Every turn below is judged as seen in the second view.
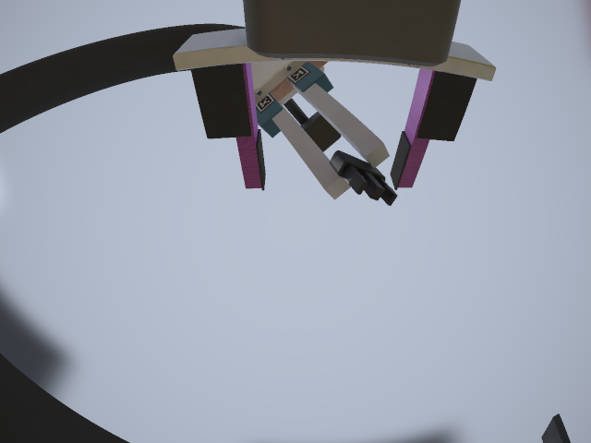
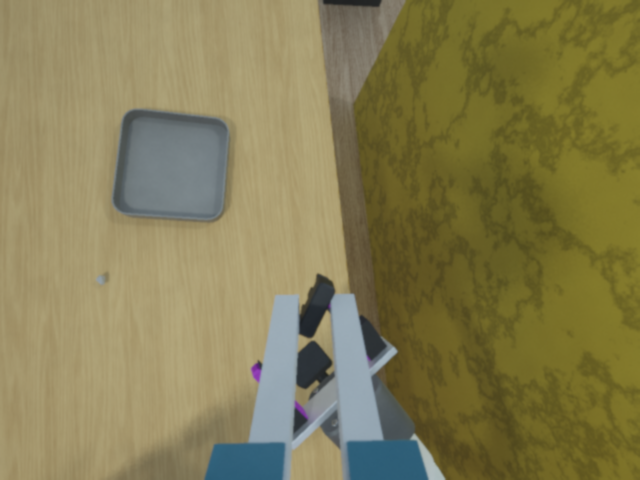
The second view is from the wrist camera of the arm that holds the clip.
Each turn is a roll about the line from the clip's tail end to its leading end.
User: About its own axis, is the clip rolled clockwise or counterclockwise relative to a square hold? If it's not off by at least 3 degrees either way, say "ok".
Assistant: Clockwise
